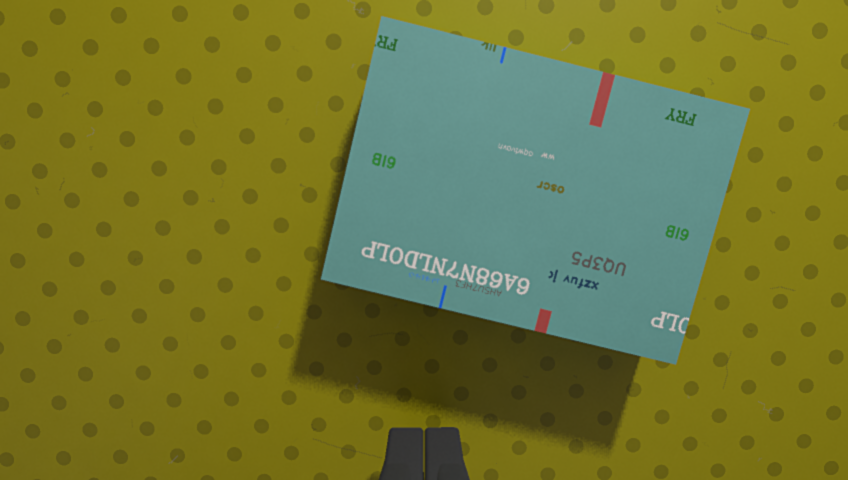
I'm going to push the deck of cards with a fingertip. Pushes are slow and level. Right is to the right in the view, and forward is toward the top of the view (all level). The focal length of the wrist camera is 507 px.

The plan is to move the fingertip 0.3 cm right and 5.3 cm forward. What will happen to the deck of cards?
It slides, and turns clockwise by about 15° (seen from above).
